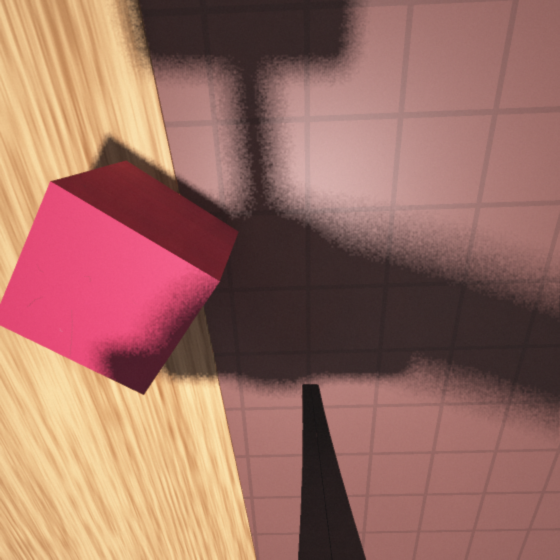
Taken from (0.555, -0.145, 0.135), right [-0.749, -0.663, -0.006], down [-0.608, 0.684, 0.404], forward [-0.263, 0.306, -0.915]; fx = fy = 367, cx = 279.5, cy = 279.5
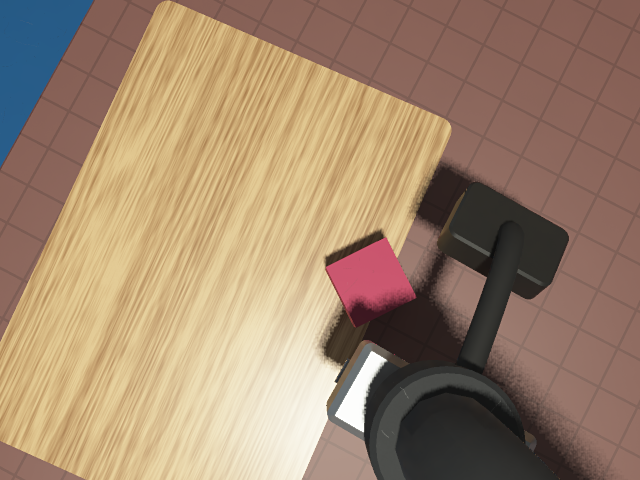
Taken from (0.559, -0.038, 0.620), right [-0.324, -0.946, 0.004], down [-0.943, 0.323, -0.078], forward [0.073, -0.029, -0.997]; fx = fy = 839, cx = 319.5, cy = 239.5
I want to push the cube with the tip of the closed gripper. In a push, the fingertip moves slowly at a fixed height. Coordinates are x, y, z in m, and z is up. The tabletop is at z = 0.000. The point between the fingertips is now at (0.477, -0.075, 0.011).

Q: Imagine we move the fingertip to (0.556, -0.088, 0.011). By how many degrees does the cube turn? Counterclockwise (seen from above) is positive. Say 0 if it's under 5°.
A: 26

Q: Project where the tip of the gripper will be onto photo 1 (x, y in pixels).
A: (172, 249)
